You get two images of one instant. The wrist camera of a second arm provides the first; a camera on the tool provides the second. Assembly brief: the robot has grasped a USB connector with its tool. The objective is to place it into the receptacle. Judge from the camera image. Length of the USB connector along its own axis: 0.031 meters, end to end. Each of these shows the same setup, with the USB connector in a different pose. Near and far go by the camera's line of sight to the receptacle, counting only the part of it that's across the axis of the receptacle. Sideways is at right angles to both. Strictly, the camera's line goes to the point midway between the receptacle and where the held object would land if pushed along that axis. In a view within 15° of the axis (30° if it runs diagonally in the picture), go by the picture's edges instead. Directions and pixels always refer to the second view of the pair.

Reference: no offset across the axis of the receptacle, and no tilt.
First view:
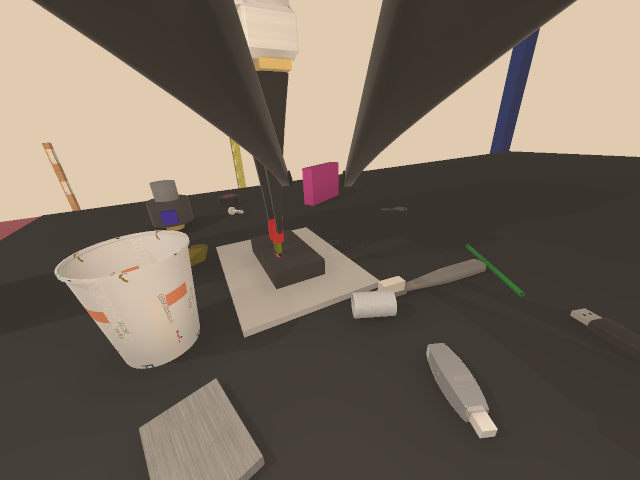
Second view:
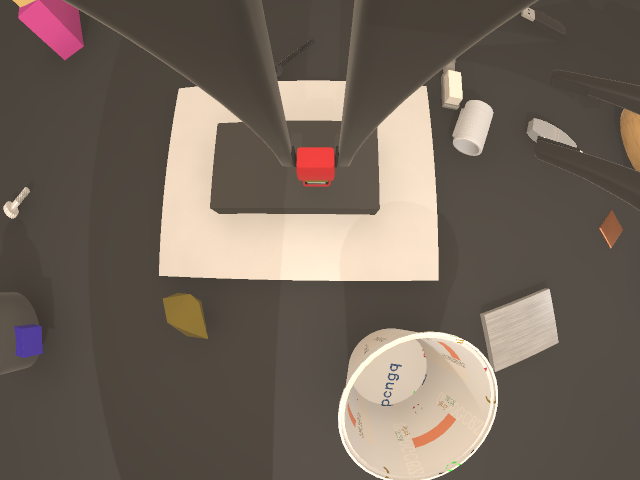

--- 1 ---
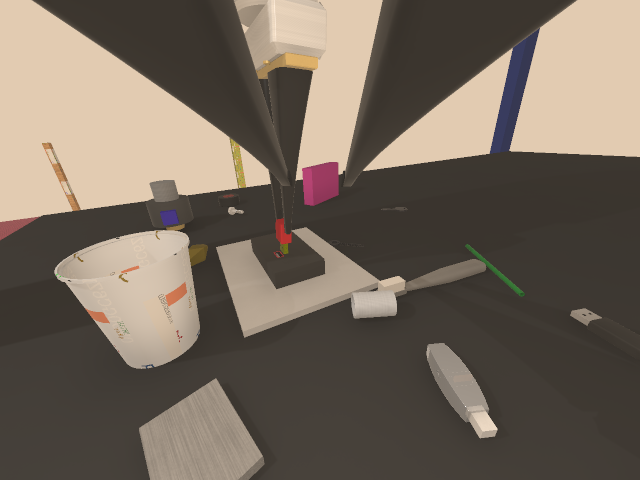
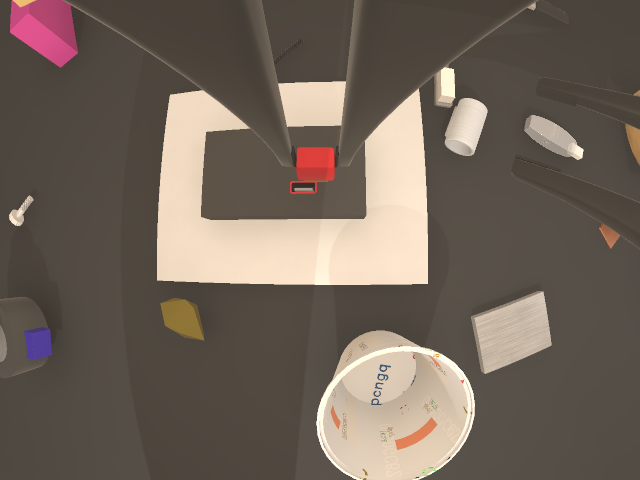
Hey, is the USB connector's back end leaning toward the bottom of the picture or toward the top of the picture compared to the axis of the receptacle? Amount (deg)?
Up, 3°

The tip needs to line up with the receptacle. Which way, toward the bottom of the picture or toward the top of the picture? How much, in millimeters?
Down, 4 mm

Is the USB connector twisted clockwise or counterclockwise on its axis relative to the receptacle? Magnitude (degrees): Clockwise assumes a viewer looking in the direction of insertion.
0°

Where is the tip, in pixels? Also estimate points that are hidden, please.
(316, 177)

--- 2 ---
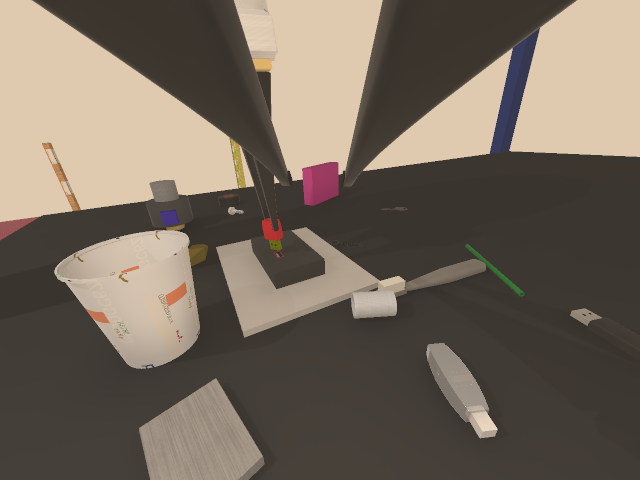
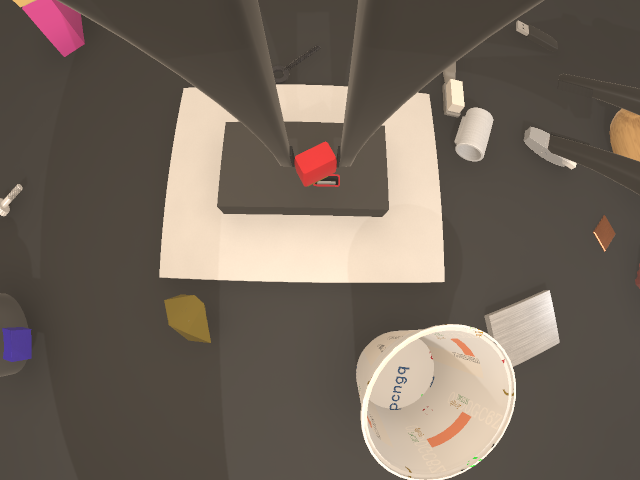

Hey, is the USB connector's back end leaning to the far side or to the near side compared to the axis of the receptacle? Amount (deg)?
Near side, 4°

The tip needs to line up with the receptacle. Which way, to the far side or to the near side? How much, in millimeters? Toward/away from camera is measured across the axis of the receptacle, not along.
Far side, 1 mm

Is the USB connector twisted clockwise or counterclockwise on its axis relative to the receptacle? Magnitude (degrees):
Counterclockwise, 28°

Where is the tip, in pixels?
(316, 177)

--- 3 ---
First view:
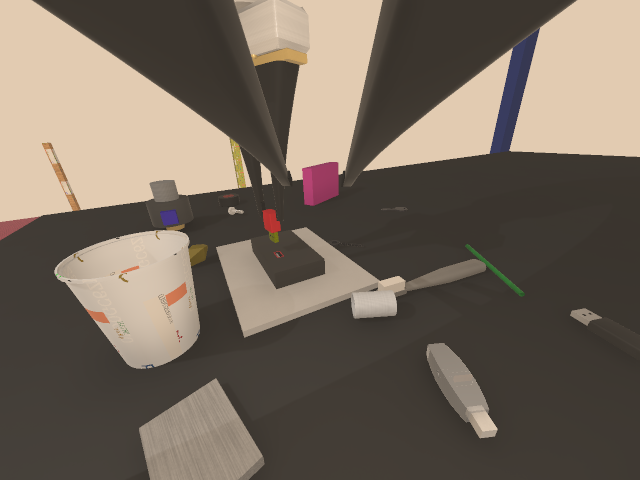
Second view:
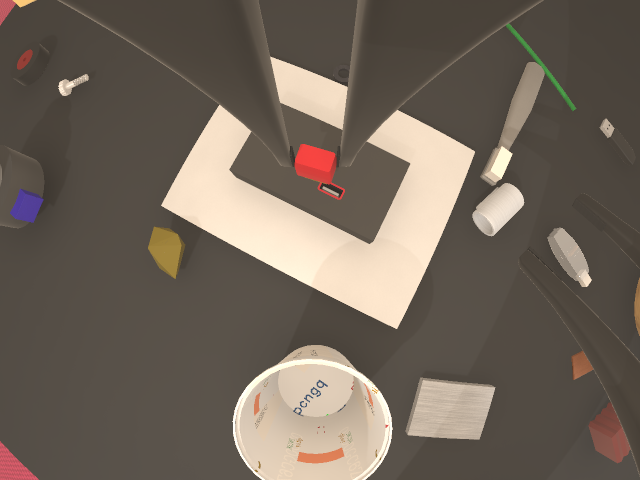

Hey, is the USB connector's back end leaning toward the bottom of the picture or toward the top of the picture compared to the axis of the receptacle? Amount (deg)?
Down, 1°

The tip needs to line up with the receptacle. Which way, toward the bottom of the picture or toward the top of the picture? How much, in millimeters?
Down, 3 mm

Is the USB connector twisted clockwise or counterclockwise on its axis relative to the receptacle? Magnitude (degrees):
Counterclockwise, 9°

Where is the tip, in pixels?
(317, 177)

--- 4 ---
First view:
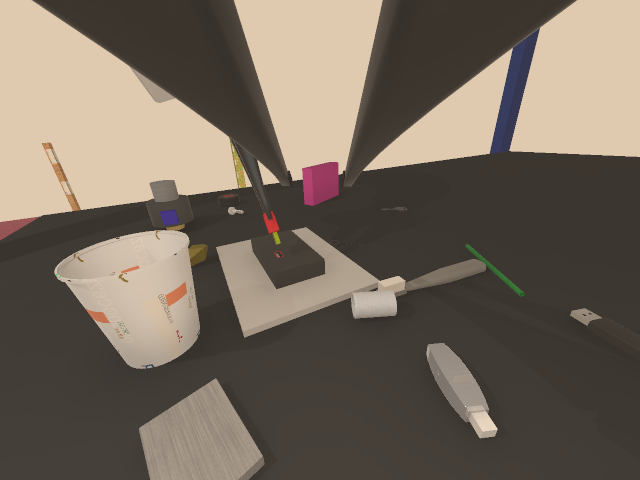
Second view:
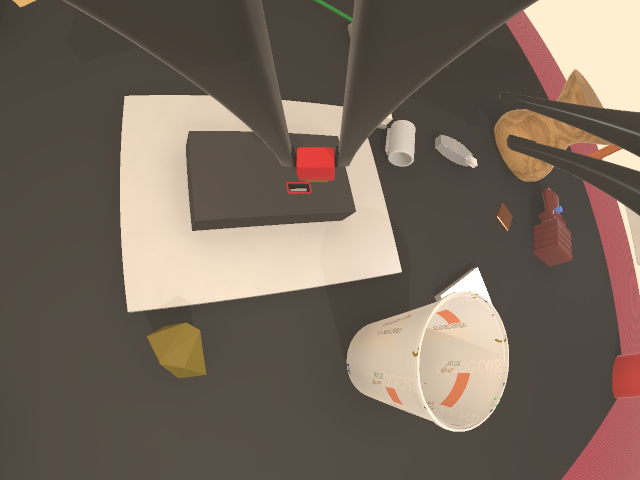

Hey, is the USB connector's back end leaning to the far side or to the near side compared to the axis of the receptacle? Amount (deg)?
Near side, 25°

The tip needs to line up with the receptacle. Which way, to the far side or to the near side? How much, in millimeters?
Near side, 3 mm

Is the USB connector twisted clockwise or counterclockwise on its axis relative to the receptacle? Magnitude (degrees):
Clockwise, 11°

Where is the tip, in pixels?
(316, 177)

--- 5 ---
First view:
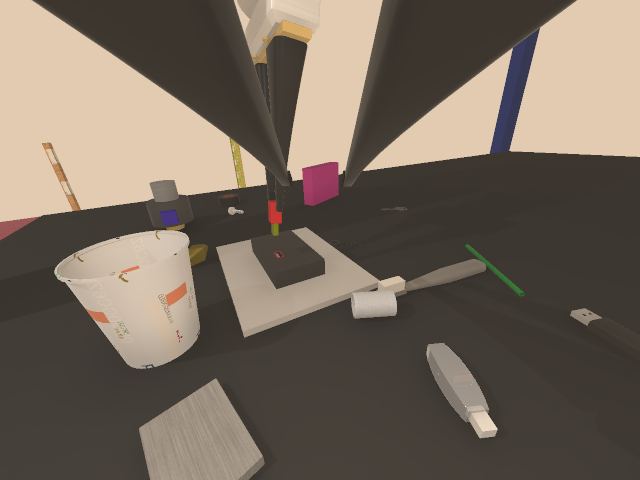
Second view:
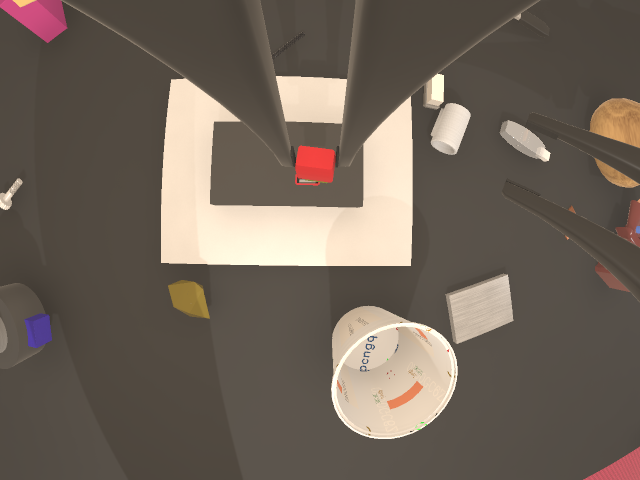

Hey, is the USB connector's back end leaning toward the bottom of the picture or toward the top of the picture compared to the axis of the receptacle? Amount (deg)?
Up, 9°

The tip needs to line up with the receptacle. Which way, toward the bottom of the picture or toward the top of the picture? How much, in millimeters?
Up, 2 mm

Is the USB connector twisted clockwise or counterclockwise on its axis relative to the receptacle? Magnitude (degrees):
Clockwise, 8°

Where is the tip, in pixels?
(316, 177)
